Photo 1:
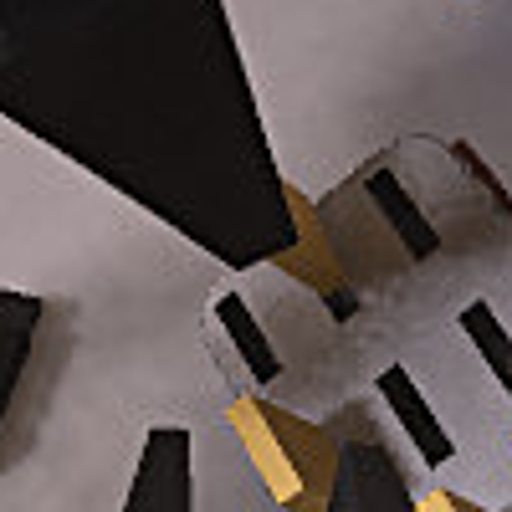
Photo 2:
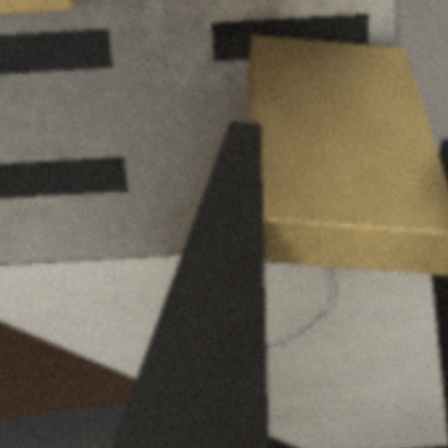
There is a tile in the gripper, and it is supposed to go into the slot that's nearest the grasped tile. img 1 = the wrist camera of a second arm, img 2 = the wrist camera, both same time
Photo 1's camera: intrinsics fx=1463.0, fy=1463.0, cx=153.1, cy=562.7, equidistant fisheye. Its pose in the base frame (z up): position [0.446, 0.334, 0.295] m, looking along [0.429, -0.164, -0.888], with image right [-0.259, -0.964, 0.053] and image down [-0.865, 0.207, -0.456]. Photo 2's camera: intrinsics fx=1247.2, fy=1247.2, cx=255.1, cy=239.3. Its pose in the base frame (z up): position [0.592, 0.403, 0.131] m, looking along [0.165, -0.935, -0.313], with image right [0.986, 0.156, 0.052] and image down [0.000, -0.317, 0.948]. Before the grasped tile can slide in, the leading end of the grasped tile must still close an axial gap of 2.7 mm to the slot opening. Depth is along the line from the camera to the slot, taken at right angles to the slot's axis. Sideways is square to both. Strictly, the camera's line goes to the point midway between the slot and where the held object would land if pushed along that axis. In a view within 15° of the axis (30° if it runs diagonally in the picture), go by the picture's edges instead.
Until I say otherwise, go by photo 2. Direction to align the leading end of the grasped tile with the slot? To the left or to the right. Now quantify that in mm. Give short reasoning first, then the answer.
Tip at [326, 60], slot at [290, 37]
Gap along the axis ≈ 2.7 mm
Pushed straight in, it lands at [325, 52]
Its miss has a component of 32.1 px to the right
Scale that way ≈ 6.37 px/mm
Offset = 32.1 / 6.37 = 5.0 mm
Answer: Left, 5.0 mm
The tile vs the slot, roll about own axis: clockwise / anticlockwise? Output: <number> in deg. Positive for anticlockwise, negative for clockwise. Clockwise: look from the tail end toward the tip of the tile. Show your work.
Across its tip, its midline runs from [249, 53] to [402, 66]
Matched to the slot, that would run from [249, 64] to [403, 55]
So it's rolled about 9° clockwise
Answer: -9
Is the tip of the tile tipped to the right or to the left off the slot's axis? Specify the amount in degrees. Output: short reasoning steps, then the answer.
Tip at [326, 60]
50 mm back along its center line: [356, 230]
If it were straight, that would be at [356, 230]
The difference has a component of 0.0 px to the left
At about 8.19 px/mm, that's 0.0 / 8.19 = 0.0 mm
Its tail end leans asin(0.0 / 50) = 0° that way
Answer: 0°
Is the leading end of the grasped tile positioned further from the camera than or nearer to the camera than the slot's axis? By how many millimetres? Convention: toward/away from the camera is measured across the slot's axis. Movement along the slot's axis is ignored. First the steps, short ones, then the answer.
Photo 2: tip at [326, 60], slot at [290, 37]
Photo 1: tip at [316, 247], slot at [323, 275]
Let g be the gap along the axis, d the offset away from photo 2's camera, and s the offset to the right in photo 2
s ≈ 5.0 mm
In photo 2 it looks 4.1 mm out along the axis: 0.4 g + 0.92 d - 0.03 s = 4.1
In photo 1 it looks 4.9 mm out along the axis: 0.52 g - 0.19 d + 0.83 s = 4.9
Solving: g = 2.7 mm, d = 3.4 mm
Answer: Further, 3.4 mm
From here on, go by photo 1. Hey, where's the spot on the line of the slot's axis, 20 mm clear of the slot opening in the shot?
[283, 248]
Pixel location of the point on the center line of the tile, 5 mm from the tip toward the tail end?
[307, 240]
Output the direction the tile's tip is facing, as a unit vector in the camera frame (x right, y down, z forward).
[0.53, 0.13, 0.84]
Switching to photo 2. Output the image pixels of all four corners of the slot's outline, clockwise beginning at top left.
[210, 22], [368, 13], [368, 53], [213, 62]
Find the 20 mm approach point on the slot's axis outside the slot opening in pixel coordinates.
[297, 94]
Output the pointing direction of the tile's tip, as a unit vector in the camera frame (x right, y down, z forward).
[-0.03, -0.54, 0.84]
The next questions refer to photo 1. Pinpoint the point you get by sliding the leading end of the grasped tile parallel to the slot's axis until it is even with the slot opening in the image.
[322, 250]
